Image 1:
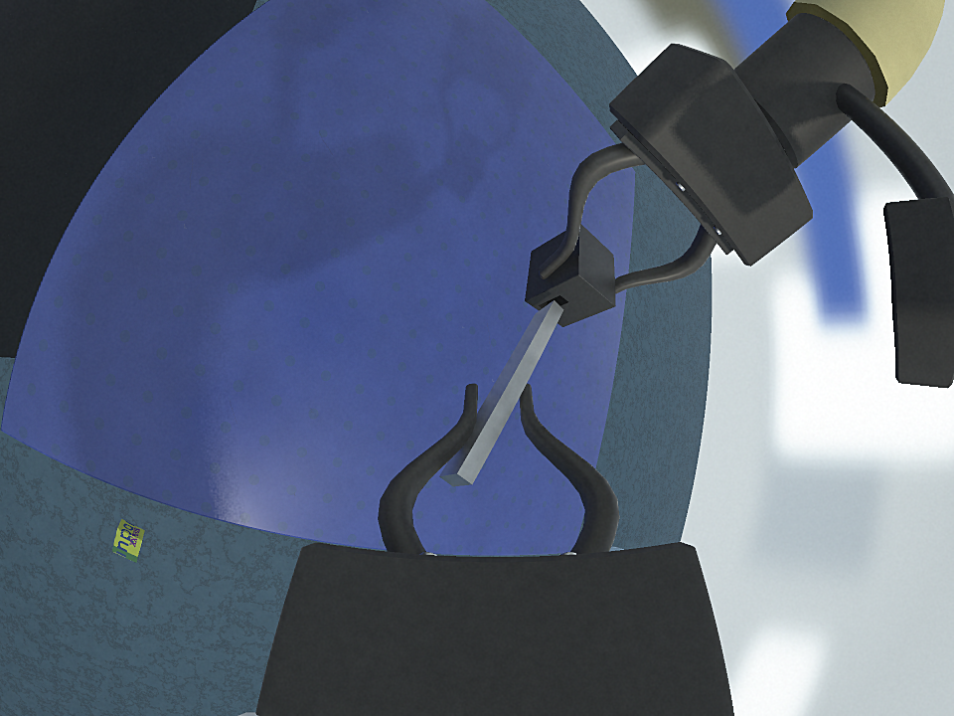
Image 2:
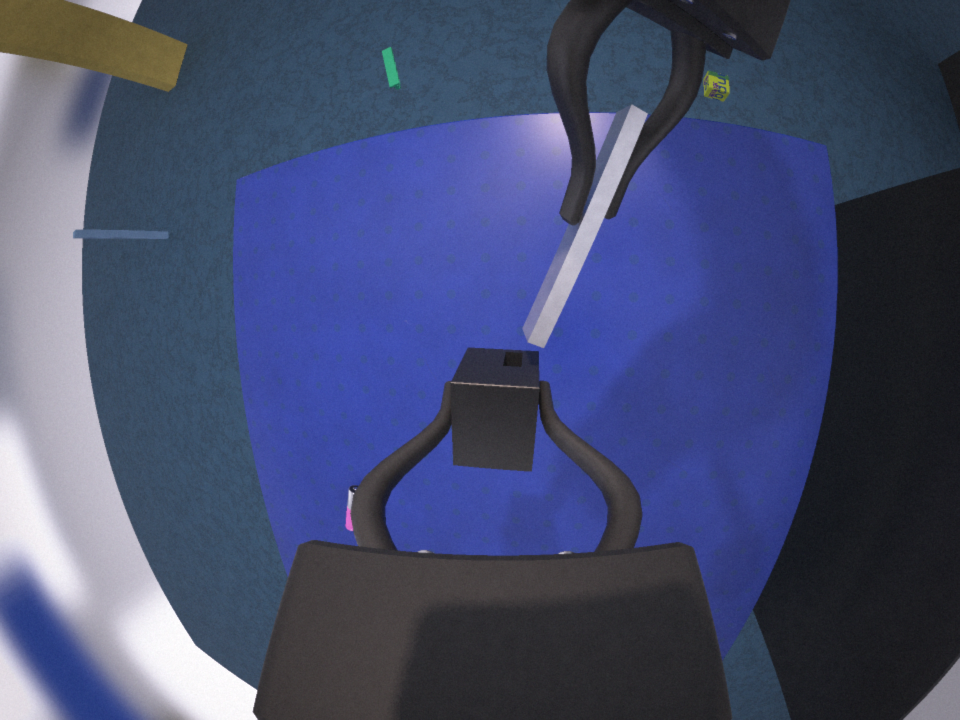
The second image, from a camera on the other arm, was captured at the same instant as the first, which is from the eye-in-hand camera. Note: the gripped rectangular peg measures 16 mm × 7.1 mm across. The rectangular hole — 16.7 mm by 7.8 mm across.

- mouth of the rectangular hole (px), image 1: [553, 303]
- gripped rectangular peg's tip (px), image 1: [549, 311]
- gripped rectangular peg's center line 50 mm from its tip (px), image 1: [511, 381]
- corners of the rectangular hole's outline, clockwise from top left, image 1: [537, 305], [560, 295], [569, 302], [547, 312]
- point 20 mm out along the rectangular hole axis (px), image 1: [550, 334]
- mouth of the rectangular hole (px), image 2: [513, 358]
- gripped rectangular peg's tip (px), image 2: [532, 337]
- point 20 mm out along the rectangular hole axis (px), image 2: [515, 314]
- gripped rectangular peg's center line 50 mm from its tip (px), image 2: [583, 225]
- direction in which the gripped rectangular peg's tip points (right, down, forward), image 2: [-0.36, 0.85, 0.38]
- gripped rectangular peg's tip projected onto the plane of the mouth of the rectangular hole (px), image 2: [531, 364]
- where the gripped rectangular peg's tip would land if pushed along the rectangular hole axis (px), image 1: [550, 293]

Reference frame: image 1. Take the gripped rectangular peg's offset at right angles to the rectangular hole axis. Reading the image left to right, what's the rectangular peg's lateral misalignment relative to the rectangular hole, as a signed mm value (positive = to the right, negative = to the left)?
-1.9 mm

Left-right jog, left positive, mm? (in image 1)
-1.9 mm

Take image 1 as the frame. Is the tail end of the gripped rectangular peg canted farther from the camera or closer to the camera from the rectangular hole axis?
closer

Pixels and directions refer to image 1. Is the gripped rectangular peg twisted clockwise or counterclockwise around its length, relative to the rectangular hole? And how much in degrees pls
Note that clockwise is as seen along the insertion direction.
counterclockwise, 10°

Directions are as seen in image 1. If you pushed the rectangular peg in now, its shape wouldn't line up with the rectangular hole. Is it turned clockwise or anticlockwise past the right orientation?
It's turned anticlockwise past it.

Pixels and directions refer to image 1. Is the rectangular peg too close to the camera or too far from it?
Too close

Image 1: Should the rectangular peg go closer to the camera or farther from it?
Farther

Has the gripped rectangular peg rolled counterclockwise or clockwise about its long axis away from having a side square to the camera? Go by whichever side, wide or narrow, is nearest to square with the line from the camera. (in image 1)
clockwise

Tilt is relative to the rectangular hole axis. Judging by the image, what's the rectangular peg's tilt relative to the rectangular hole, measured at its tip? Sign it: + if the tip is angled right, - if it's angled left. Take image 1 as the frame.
15°

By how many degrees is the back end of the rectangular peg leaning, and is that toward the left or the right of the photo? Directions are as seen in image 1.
15°, toward the left.

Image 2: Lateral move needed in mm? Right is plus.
-7.8 mm

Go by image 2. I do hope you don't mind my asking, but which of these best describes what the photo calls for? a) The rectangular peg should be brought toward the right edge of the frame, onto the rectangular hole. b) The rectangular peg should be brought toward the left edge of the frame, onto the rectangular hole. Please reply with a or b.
b
